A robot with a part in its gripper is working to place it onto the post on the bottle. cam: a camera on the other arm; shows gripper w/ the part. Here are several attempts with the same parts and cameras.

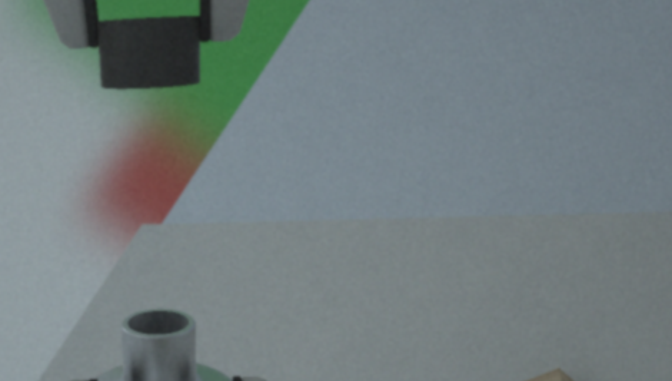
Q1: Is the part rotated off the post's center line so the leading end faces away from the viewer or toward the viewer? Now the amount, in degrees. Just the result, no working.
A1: 0°

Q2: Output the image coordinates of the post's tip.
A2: (158, 322)

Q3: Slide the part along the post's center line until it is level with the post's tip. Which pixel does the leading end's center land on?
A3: (158, 322)

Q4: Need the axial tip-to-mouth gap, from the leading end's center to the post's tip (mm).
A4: 57.0

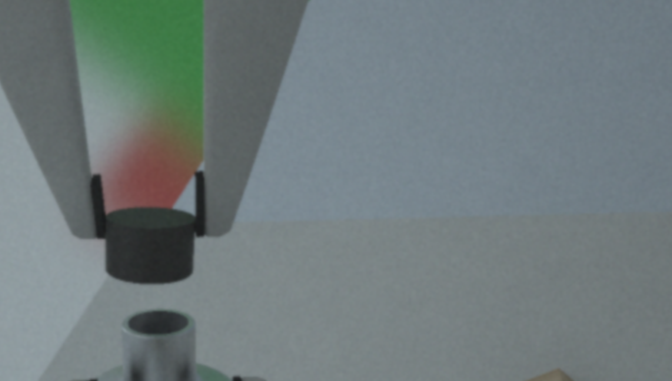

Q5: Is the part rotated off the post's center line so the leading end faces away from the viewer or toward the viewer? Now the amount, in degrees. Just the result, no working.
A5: 1° toward

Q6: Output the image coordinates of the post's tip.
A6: (158, 322)

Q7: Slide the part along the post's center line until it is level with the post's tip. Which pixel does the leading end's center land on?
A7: (150, 314)

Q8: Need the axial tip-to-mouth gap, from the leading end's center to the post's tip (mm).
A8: 12.0

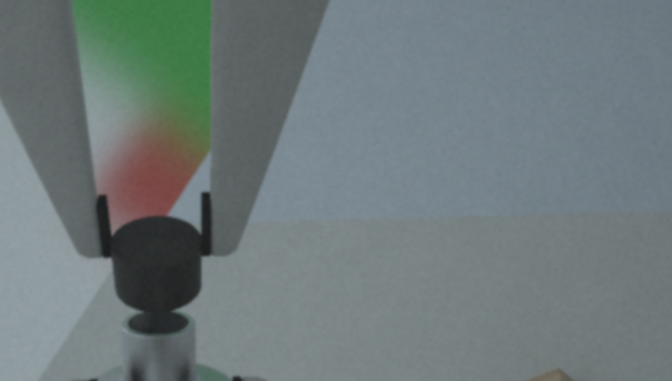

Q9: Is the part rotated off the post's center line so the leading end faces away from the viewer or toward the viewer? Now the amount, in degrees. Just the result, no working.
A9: 19° away

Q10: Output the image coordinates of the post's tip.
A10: (158, 322)

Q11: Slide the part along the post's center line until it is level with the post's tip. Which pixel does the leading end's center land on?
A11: (159, 313)

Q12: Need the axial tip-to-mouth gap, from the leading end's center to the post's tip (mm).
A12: 7.8

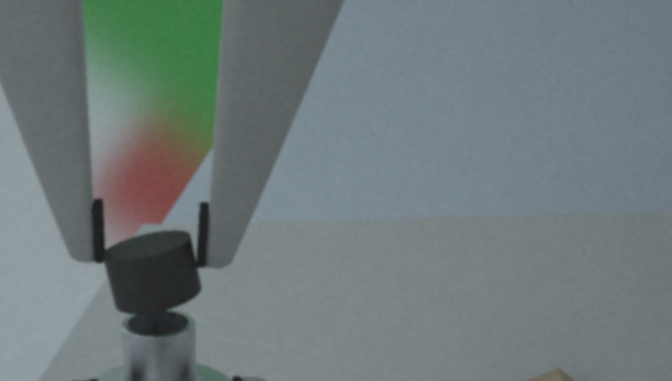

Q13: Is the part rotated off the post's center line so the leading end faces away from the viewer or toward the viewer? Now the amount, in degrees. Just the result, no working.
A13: 1° toward

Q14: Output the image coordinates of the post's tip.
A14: (158, 322)

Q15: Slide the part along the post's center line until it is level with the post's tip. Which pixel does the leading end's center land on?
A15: (159, 319)

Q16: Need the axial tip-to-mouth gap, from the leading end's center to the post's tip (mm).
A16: 6.0

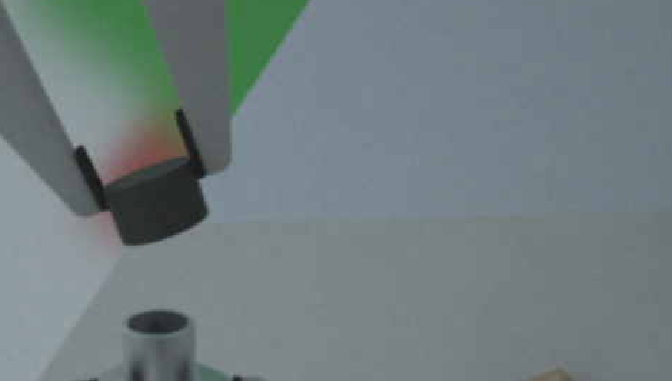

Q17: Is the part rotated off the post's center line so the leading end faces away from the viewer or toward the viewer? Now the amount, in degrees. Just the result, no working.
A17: 1° toward

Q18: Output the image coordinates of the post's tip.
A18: (158, 322)

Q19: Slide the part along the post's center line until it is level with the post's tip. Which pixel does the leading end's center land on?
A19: (168, 321)

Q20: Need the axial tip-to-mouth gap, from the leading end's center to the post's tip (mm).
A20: 24.1

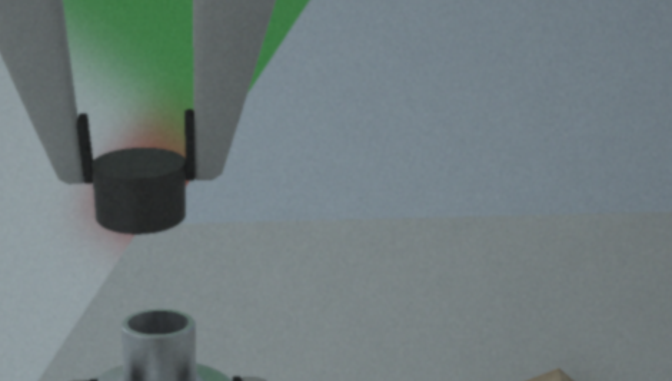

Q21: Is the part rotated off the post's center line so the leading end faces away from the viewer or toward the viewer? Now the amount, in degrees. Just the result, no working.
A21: 9° away

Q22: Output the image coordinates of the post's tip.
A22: (158, 322)

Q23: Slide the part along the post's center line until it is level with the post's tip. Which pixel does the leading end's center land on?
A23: (144, 315)

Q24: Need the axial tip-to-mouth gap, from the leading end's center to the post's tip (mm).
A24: 26.1

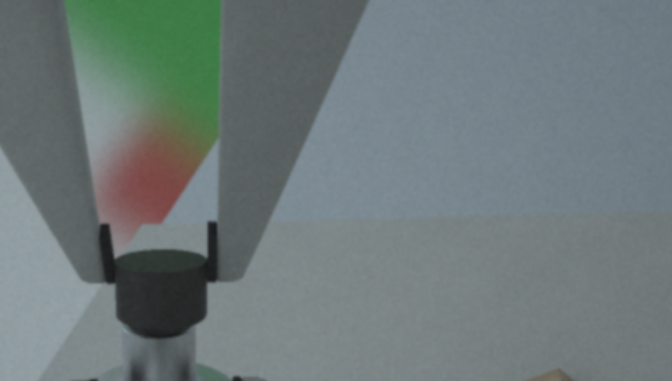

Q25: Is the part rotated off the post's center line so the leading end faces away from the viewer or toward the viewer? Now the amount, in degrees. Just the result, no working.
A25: 3° toward

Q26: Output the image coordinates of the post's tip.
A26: (158, 322)

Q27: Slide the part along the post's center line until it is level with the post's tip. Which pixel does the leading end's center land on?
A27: (161, 328)

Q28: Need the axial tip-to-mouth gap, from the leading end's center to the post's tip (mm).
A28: 3.5

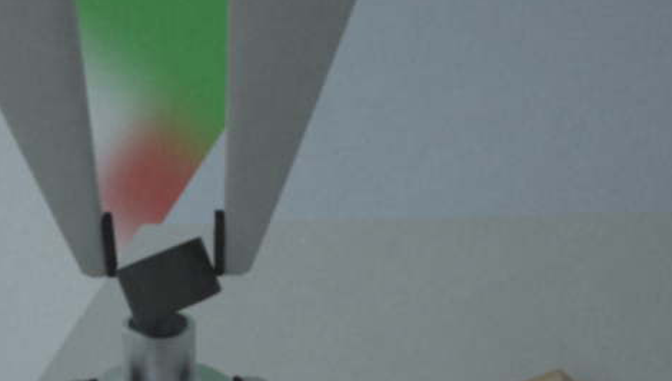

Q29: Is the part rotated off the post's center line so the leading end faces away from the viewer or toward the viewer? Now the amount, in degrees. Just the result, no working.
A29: 18° toward

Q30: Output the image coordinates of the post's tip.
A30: (158, 322)

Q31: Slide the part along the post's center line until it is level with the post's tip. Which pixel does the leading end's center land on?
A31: (179, 331)

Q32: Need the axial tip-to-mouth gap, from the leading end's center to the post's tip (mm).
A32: 6.3
